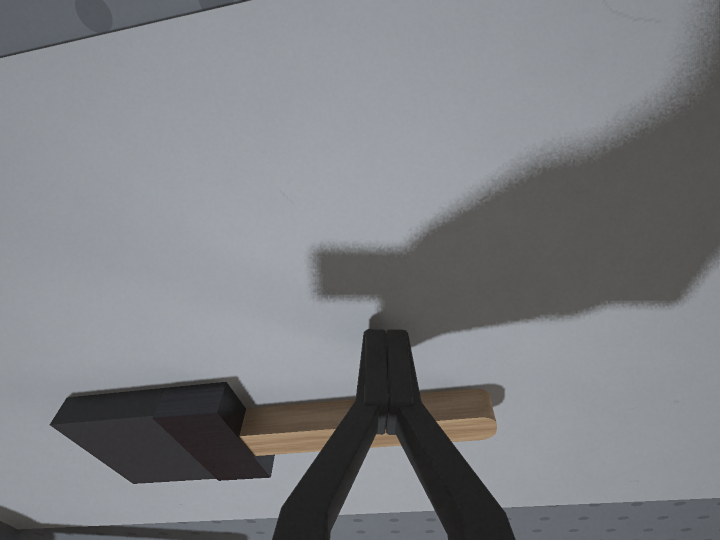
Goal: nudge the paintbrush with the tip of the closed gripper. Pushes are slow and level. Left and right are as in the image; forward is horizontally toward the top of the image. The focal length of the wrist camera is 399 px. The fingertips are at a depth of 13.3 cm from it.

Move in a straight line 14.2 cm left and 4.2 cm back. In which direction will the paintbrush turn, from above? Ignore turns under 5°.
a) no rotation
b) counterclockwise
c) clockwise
a

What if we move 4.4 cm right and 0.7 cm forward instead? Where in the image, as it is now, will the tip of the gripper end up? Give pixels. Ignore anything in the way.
(522, 335)

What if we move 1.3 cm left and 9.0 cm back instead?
(350, 462)

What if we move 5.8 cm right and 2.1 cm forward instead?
(584, 305)
